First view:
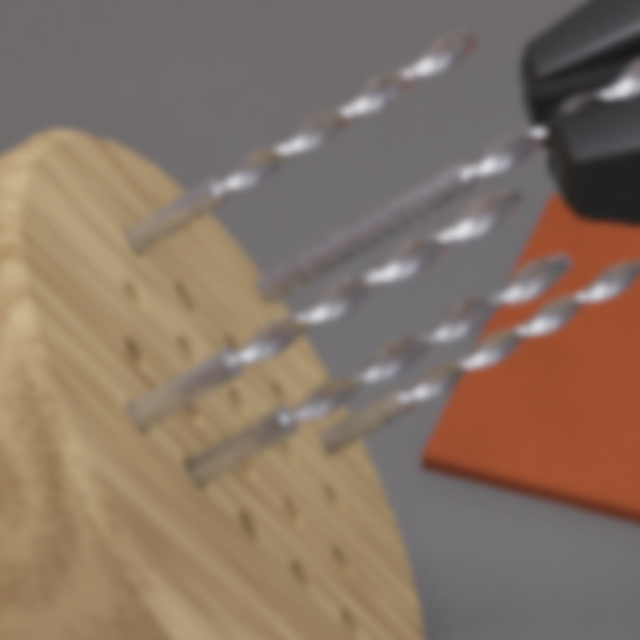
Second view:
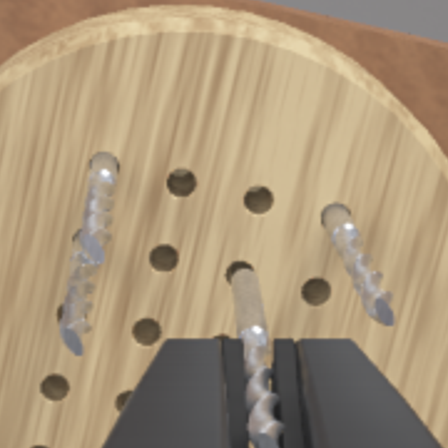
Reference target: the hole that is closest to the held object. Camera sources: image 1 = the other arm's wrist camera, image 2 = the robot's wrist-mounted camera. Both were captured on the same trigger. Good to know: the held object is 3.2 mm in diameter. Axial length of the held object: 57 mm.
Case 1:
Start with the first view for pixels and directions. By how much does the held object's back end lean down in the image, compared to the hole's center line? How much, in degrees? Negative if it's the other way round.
+1
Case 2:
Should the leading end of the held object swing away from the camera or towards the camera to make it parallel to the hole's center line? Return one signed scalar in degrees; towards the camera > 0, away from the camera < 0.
+1
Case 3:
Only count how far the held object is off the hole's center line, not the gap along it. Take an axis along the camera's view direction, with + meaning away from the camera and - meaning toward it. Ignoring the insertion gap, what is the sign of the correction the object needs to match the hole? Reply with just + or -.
+
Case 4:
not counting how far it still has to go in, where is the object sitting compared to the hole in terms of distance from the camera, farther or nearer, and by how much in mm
nearer, 2 mm
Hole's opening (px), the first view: [188, 350]
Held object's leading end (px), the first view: [261, 293]
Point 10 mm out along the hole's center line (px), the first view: [265, 305]
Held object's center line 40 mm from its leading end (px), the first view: [591, 105]
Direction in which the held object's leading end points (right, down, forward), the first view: [-0.84, 0.48, 0.24]
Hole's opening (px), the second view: [240, 275]
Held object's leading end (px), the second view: [244, 281]
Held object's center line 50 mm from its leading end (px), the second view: [265, 420]
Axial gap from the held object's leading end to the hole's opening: 1.1 cm
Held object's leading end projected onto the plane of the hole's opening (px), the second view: [239, 259]
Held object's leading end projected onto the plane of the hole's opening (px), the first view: [177, 342]
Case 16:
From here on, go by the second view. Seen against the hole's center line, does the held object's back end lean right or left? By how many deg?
Left, 1 deg
